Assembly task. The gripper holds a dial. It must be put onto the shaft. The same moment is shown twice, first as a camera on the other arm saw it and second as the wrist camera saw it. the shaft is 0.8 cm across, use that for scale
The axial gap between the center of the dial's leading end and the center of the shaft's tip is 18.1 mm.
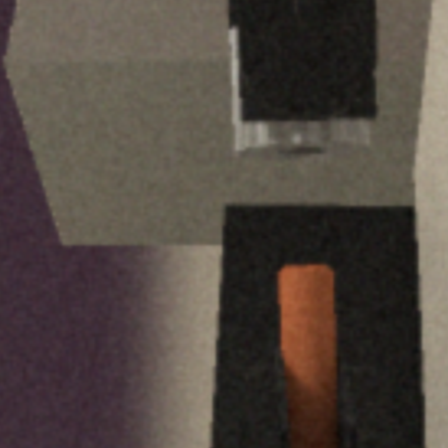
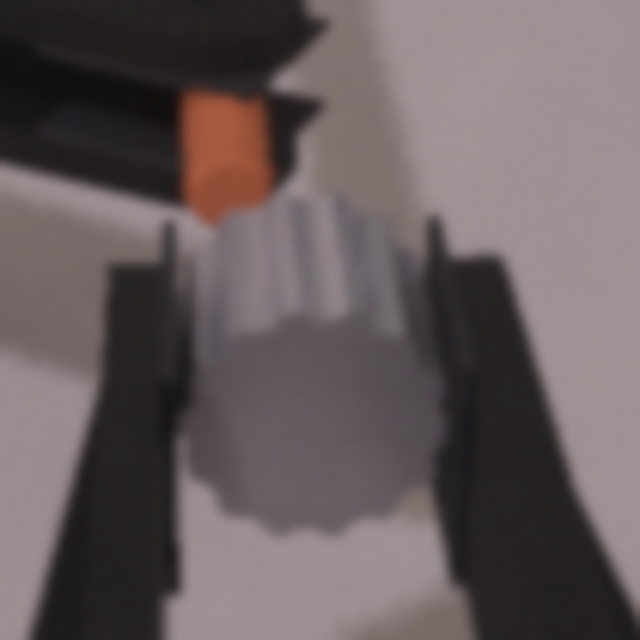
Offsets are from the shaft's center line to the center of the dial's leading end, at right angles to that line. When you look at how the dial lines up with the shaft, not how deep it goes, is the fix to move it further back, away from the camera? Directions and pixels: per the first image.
No
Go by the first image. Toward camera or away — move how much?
5.5 mm toward the camera.
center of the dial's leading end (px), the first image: [301, 151]
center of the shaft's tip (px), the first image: [305, 266]
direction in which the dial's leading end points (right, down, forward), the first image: [0.04, 1.00, -0.06]
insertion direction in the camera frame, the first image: [0.04, 1.00, -0.06]
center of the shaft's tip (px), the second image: [229, 196]
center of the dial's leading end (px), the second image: [300, 301]
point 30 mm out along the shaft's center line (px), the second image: [240, 371]
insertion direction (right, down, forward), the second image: [0.00, -0.40, 0.92]
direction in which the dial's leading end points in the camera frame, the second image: [0.00, -0.40, 0.92]
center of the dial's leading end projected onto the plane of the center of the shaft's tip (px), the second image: [288, 201]
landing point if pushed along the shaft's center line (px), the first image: [306, 267]
